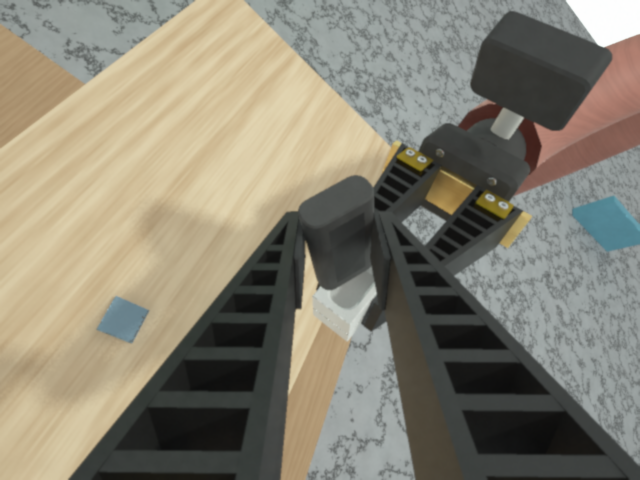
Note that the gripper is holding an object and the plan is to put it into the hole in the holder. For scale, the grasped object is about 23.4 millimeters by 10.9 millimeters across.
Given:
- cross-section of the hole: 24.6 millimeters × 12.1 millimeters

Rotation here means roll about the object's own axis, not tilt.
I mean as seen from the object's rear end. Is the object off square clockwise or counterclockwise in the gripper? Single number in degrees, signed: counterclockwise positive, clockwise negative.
31
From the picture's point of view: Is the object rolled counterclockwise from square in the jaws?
yes
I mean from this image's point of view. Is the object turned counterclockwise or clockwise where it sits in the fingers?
counterclockwise
